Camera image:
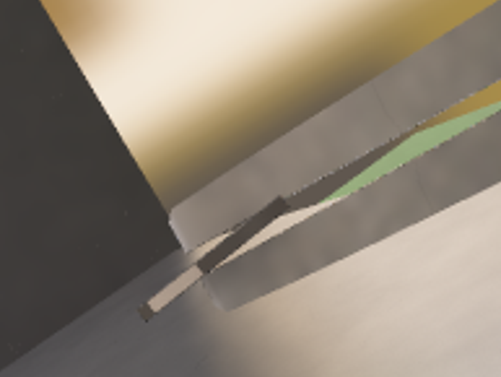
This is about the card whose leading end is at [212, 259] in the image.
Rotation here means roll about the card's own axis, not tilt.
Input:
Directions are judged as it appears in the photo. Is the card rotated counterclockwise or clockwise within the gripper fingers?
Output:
counterclockwise
